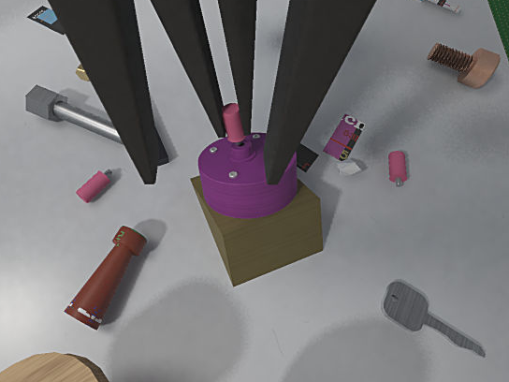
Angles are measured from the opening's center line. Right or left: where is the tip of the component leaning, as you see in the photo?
right
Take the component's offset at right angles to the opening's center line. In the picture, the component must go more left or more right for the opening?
More right
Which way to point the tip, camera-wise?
Toward the camera.
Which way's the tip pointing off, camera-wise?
Away from the camera.
